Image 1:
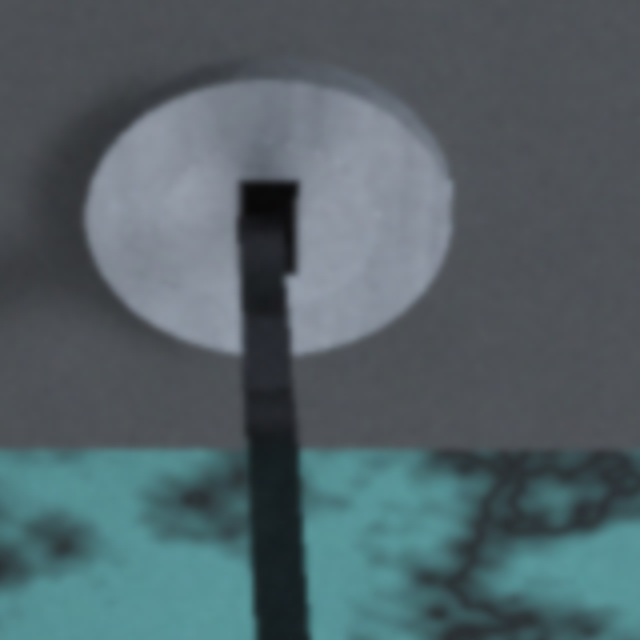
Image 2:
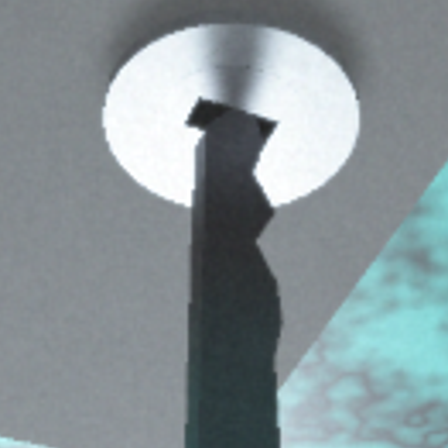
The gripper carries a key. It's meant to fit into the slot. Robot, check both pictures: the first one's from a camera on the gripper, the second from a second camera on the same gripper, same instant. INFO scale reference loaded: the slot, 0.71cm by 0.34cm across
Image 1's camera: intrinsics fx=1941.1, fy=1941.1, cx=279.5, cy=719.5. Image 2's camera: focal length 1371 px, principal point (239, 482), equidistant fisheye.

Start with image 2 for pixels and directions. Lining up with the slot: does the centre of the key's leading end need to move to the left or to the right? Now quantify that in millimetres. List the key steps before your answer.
Tip at (236, 121), slot at (231, 123)
Gap along the axis ≈ 0.2 mm
Pushed straight in, it lands at (236, 119)
Its miss has a component of 5.3 px to the right
Scale that way ≈ 12.46 px/mm
Offset = 5.3 / 12.46 = 0.4 mm
=> 0.4 mm left
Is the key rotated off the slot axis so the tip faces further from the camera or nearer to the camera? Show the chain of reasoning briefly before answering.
If it were straight, the key would be seen about 42° from end-on
It's seen about 45° from end-on
Its rear end leans 45 - 42 = 3° further from the camera, so its tip points nearer to the camera
=> Nearer
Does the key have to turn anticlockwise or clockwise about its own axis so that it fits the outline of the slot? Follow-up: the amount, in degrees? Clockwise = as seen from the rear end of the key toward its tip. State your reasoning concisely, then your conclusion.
Across its tip, its midline runs from (226, 118) to (247, 124)
Matched to the slot, that would run from (226, 118) to (247, 124)
So it's rolled about 0°
=> 0°
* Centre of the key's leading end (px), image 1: (259, 228)
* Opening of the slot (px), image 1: (268, 228)
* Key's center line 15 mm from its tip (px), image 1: (270, 428)
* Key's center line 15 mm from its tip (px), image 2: (236, 266)
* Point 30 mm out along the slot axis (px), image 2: (230, 431)
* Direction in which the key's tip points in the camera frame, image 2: [0.00, -0.87, 0.50]
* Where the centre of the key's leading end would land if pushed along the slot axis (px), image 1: (259, 225)
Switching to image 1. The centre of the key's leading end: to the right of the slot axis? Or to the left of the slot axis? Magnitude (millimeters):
0.5 mm left
